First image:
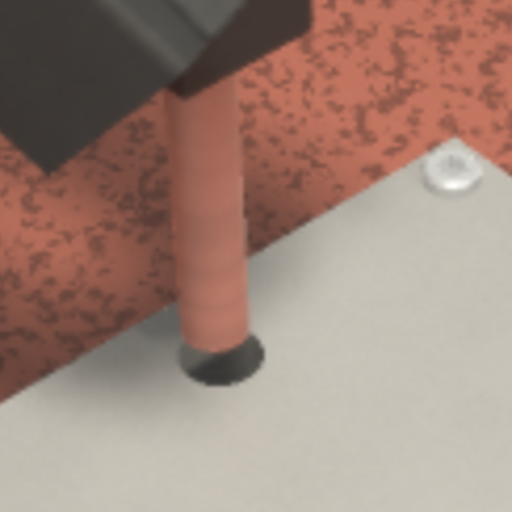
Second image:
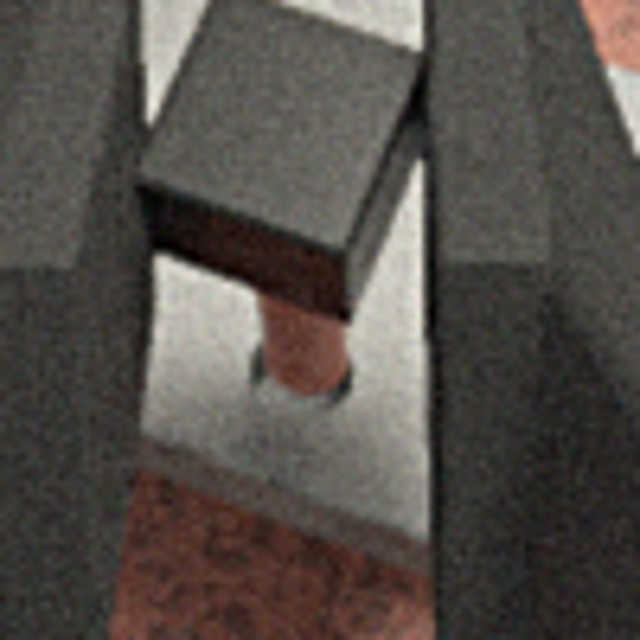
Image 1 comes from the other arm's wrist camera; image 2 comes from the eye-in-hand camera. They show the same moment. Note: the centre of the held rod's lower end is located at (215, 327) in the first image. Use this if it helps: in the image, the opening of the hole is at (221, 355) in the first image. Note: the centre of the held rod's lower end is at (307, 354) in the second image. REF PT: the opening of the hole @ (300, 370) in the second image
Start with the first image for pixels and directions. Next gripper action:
It's lined up and straight, so push it straight in.
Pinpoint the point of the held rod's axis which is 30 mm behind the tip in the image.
(200, 92)
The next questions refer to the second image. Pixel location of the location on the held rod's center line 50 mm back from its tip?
(281, 121)
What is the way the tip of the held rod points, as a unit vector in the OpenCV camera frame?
[-0.02, 0.34, 0.94]
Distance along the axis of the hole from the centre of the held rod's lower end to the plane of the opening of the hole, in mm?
4.6 mm
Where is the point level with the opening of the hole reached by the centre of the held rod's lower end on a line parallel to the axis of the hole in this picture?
(309, 371)
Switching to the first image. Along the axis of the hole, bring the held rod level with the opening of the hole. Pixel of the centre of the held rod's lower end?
(217, 360)
